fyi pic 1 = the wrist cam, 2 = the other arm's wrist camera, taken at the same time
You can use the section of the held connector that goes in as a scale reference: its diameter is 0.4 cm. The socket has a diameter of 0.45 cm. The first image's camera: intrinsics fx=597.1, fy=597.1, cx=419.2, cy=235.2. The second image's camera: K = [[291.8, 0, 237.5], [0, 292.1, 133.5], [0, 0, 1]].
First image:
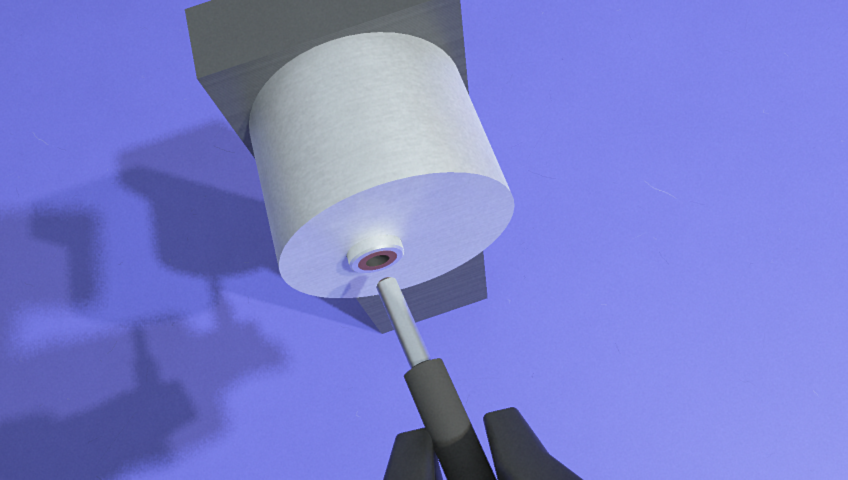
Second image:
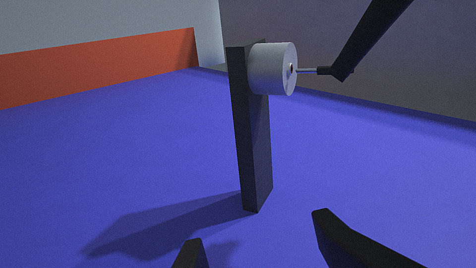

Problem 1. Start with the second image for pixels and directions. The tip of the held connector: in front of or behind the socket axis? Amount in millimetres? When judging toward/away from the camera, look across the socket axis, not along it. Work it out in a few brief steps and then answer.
The second image: tip at [295, 71], socket at [291, 69]
The first image: tip at [384, 280], socket at [377, 260]
Let g be the gap along the axis, d the offset away from the second image's camera, and s the offset downward in the second image
s ≈ 1.5 mm
In the second image it looks 3.7 mm out along the axis: 0.96 g + 0.28 d = 3.7
In the first image it looks 0.2 mm across the axis (right is positive): 0.99 d - 0.15 s = 0.2
Solving: g = 3.7 mm, d = 0.4 mm
=> behind, 0.4 mm
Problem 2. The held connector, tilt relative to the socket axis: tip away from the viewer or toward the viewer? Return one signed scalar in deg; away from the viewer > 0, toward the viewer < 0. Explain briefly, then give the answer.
If it were straight, the held connector would be seen about 75° from end-on
It's seen about 81° from end-on
Its tail end leans 81 - 75 = 6° away from the viewer, so its tip points toward the viewer
=> -6
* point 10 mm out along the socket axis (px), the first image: [392, 309]
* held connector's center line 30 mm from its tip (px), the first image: [451, 434]
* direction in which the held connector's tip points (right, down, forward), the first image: [-0.39, -0.81, 0.43]
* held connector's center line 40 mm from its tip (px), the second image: [345, 70]
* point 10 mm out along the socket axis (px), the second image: [303, 69]
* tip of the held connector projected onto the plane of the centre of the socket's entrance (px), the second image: [291, 70]
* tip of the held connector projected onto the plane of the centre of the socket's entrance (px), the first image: [379, 263]
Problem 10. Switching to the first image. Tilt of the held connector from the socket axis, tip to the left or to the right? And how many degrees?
left, 6°
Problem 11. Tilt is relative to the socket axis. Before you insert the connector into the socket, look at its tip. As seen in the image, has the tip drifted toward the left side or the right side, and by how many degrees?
The left side, 6 degrees
